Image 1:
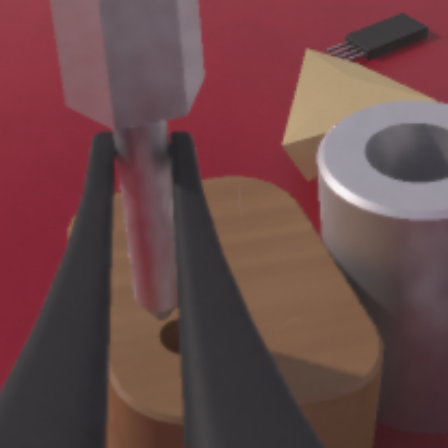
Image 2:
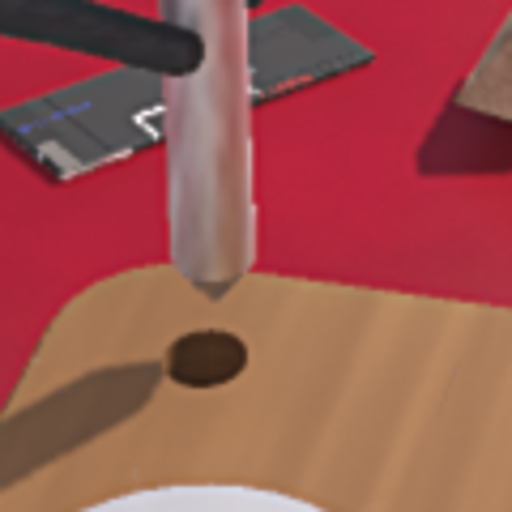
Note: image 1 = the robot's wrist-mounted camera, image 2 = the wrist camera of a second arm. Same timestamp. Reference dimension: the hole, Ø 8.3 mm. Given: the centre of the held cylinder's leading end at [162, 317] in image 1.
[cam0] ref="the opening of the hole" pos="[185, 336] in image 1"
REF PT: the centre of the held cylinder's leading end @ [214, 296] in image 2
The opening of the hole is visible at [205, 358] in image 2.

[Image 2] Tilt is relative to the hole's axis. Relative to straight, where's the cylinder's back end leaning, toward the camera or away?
It's leaning away from the camera.
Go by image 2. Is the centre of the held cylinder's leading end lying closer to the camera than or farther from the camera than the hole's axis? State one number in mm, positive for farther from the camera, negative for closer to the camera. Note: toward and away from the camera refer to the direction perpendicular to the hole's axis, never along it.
+3
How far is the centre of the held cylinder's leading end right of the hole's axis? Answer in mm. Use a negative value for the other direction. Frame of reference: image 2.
+2
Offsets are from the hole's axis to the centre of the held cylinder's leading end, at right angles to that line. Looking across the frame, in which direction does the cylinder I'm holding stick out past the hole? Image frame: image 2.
To the right.
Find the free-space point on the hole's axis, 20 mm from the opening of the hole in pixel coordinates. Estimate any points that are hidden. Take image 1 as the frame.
[186, 236]
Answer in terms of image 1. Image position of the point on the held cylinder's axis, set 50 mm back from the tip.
[129, 38]
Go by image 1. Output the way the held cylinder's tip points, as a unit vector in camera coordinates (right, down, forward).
[0.11, 0.89, 0.44]
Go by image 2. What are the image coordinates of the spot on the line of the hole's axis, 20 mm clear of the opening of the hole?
[185, 196]
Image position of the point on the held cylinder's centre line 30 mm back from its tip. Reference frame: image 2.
[203, 30]
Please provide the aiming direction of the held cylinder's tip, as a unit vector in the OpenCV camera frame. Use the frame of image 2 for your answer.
[0.00, 0.84, 0.54]
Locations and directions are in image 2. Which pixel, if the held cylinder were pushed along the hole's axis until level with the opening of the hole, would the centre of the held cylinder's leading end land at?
[219, 332]
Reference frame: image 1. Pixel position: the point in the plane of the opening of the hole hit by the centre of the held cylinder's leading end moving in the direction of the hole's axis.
[162, 339]
